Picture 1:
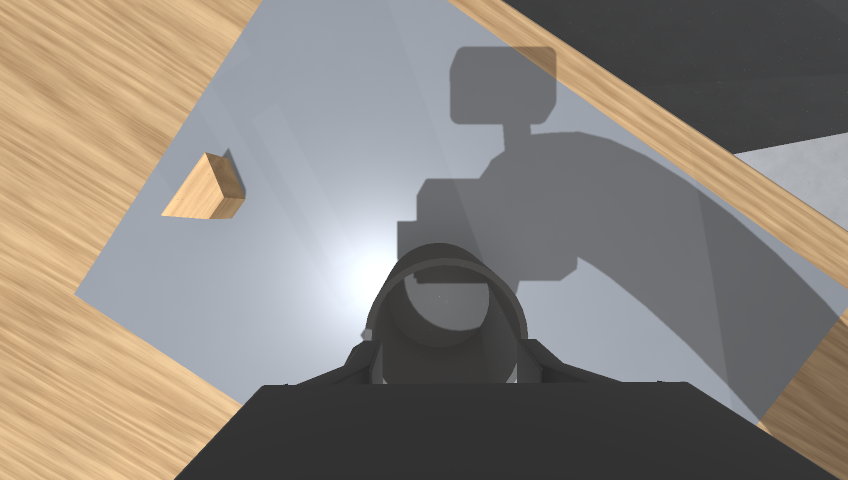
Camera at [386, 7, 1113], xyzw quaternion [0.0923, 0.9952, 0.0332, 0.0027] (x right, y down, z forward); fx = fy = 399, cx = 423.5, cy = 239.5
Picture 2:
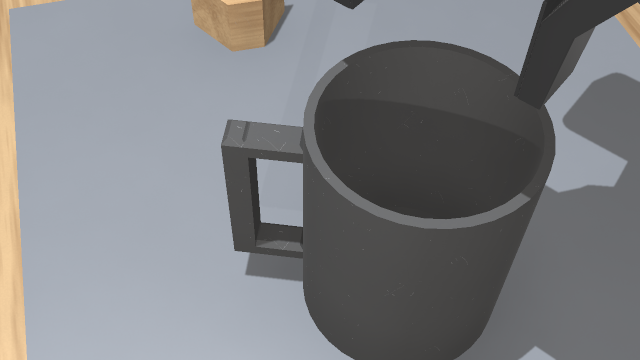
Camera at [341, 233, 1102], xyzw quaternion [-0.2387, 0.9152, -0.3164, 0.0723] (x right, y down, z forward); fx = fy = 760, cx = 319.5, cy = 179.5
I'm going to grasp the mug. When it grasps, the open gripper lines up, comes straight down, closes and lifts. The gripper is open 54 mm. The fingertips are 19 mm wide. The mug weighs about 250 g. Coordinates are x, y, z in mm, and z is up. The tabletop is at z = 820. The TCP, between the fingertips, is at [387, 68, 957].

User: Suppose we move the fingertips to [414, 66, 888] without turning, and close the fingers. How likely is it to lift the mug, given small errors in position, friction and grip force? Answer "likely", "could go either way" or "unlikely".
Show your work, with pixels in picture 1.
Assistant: Open fingertips: [348, 323] and [442, 322]
Their height above the table: 68 mm
Way in: clear.
The fingers overlap it by 32 mm from their tips.
Width at the pads: 4 mm
Once gripped, the pads press on it about 10° from head-on.
Weight: about 250 g
Center of mass: [433, 316], 33 mm horizontally from the middle of where it's gripped
The pads can hold that.
Answer: likely
